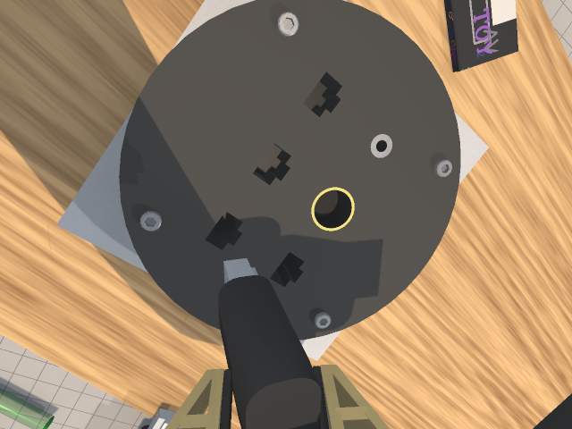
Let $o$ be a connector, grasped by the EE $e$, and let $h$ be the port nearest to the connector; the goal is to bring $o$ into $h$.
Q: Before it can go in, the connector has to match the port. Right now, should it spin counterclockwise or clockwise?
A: clockwise
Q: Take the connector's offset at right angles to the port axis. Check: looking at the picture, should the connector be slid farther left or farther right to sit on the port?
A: Farther left
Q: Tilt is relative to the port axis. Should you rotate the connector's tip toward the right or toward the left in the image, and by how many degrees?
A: Toward the right, 4°
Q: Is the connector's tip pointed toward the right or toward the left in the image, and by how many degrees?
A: Toward the left, 4°
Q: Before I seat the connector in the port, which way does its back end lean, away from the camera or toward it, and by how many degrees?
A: Away from the camera, by 4 degrees.
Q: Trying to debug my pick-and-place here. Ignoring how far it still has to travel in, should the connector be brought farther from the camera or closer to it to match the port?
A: Closer
